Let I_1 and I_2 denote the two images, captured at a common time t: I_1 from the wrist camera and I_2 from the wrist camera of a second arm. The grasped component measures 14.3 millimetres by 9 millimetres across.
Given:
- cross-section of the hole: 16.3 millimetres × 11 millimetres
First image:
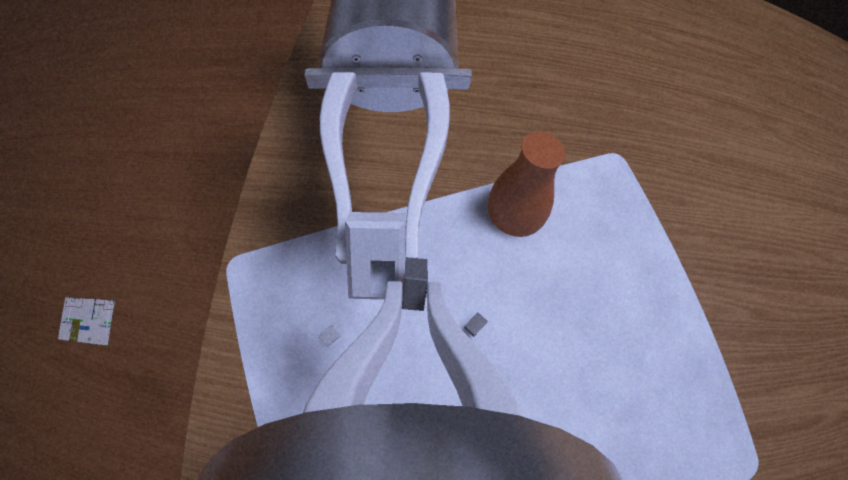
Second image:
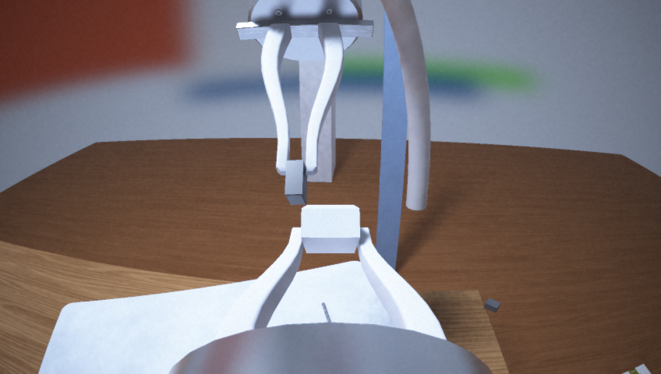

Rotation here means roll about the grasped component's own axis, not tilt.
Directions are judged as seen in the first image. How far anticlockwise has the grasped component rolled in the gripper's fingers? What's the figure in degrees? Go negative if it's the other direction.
-5

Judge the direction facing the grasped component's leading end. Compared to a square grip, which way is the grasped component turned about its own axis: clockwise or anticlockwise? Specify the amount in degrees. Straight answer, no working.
Anticlockwise, 5 degrees
